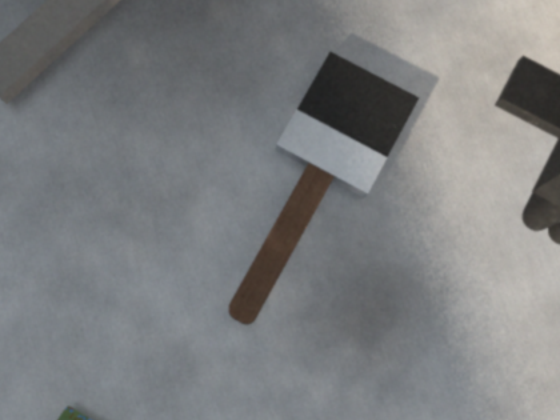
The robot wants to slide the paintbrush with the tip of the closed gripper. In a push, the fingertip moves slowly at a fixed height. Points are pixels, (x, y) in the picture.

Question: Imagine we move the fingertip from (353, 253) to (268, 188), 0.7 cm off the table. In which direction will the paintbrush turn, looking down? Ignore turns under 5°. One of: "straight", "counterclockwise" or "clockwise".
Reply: clockwise
